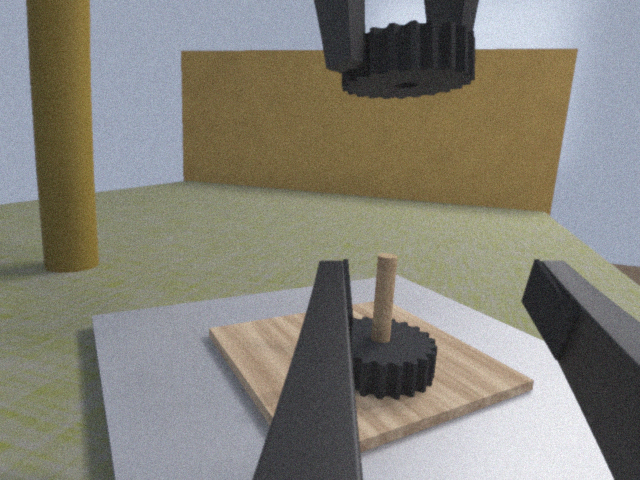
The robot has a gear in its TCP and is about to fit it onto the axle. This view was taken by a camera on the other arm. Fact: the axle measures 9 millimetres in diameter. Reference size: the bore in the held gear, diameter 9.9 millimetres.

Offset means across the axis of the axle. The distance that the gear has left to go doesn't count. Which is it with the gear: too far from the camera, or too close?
Too close to the camera, 4.5 mm.
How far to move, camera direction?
4.5 mm away from the camera.
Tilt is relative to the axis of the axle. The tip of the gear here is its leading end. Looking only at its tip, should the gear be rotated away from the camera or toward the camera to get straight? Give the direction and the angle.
Away from the camera, 5.7°
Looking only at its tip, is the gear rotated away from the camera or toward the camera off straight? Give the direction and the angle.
Toward the camera, 5.7°
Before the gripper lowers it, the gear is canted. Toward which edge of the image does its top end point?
Left
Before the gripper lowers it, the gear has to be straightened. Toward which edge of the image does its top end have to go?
Right
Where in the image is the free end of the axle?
(387, 255)
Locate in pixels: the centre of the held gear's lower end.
(406, 85)
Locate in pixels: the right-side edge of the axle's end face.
(397, 256)
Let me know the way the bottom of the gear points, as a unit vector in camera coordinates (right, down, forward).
[0.03, 0.99, 0.11]
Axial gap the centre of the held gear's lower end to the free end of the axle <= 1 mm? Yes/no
no
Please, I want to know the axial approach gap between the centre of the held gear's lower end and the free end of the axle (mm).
74.2 mm
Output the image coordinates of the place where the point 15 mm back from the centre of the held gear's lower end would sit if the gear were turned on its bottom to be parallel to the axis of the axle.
(410, 46)
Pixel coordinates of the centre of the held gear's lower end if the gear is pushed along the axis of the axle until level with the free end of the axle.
(391, 258)
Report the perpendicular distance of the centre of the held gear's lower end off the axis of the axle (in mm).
4.8 mm
